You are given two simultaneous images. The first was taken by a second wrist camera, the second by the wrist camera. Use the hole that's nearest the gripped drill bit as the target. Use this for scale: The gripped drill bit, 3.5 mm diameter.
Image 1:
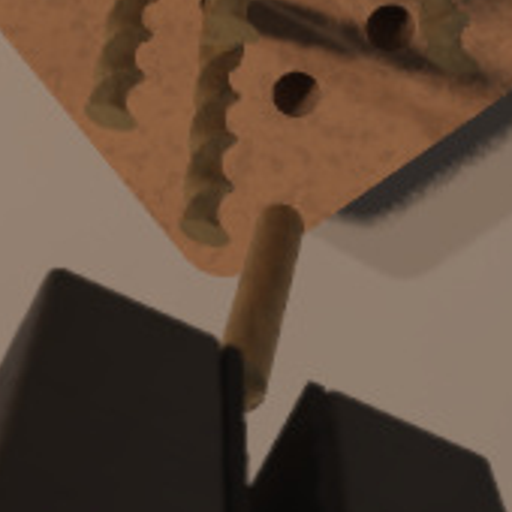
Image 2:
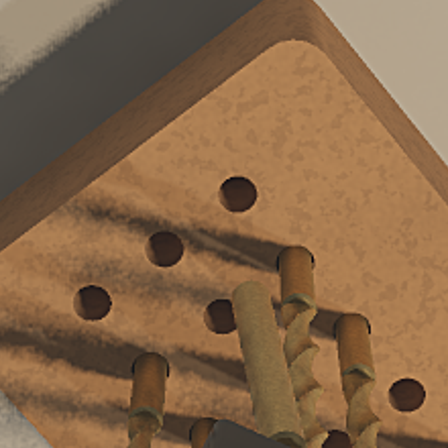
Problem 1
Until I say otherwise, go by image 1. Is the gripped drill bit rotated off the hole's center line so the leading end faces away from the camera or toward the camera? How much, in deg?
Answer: 2° away
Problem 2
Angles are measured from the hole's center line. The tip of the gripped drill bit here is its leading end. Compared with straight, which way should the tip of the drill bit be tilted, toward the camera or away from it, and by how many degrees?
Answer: Toward the camera, 2°
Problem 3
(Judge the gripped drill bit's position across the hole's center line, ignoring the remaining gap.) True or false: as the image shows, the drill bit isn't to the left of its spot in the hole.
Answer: False
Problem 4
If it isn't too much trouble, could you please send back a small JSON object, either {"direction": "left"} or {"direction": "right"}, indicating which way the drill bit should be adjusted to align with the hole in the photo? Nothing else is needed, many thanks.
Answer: {"direction": "right"}
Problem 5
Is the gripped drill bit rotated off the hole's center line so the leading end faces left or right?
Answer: right
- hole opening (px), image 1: (296, 94)
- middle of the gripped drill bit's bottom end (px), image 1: (280, 224)
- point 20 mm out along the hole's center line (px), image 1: (296, 185)
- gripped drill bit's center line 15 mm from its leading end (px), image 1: (259, 305)
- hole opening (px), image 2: (237, 194)
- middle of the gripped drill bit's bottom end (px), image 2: (250, 296)
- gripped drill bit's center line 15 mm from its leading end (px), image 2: (267, 373)
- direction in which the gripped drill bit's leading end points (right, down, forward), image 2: [-0.13, -0.31, 0.94]
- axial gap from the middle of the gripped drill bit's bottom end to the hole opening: 27.4 mm
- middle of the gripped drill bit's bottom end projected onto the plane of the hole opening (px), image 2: (248, 194)
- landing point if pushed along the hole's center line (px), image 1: (282, 94)
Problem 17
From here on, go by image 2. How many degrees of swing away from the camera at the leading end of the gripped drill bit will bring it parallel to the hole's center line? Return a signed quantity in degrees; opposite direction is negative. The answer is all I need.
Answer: 2
